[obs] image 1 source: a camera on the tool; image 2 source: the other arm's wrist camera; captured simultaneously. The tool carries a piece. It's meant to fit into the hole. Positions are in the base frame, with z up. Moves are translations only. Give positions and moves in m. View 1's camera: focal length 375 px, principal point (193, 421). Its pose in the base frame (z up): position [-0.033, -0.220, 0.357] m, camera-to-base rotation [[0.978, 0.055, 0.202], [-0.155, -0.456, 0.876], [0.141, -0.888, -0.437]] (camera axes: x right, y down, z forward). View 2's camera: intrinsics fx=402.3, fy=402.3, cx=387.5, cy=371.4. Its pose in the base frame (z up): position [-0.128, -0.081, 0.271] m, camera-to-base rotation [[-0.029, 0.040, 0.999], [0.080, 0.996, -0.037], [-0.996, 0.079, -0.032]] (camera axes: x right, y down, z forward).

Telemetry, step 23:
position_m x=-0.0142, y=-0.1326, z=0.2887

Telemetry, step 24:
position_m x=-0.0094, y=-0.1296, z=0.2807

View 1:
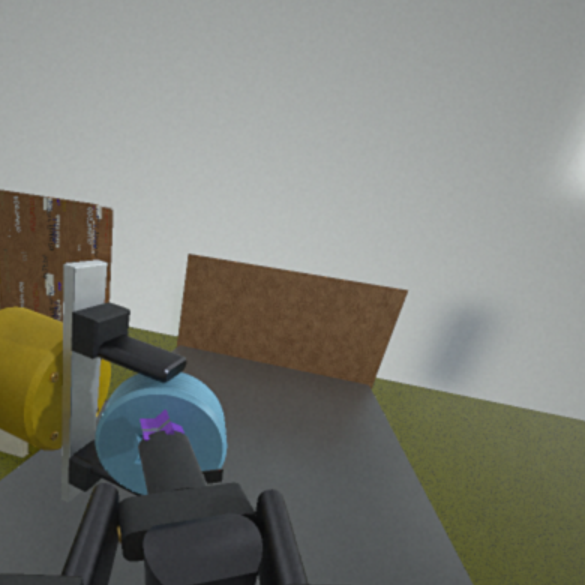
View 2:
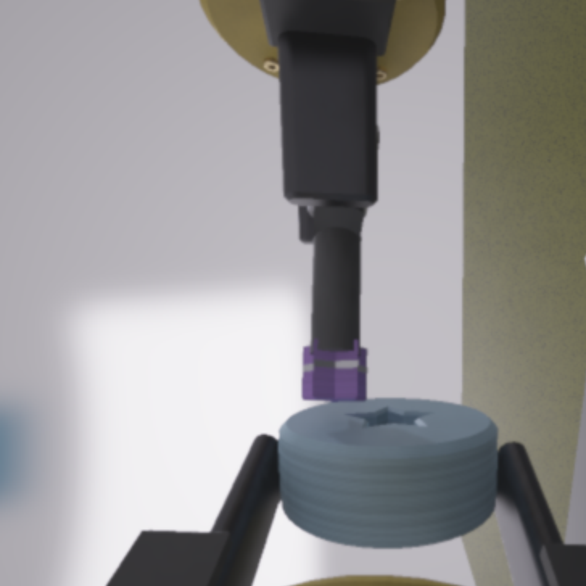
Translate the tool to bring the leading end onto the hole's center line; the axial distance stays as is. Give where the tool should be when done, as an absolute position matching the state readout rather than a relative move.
x=-0.0080, y=-0.1287, z=0.2649
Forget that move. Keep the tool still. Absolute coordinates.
x=-0.0094, y=-0.1296, z=0.2807
